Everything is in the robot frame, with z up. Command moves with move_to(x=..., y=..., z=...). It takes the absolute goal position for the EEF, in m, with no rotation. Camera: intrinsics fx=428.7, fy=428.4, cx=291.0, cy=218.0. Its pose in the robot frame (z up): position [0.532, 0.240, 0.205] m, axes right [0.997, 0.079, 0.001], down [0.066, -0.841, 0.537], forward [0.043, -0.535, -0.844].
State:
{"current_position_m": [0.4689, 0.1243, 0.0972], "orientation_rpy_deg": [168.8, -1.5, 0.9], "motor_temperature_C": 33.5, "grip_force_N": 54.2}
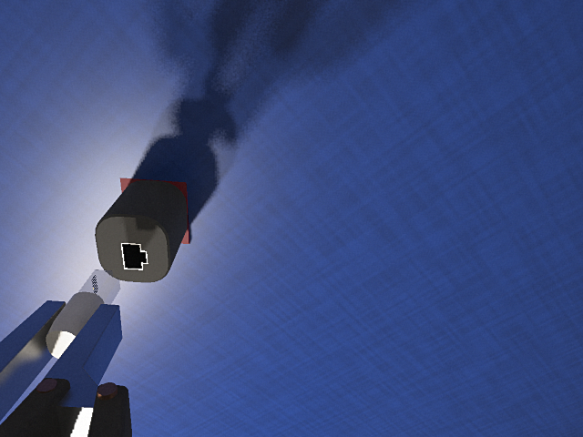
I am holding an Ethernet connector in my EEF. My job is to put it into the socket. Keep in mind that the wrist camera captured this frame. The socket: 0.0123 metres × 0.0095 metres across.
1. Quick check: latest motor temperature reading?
33.5 C

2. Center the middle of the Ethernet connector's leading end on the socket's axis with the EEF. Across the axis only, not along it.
move_to(x=0.4741, y=0.1260, z=0.0971)

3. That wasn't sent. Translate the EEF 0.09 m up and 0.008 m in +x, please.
move_to(x=0.4769, y=0.1243, z=0.1872)
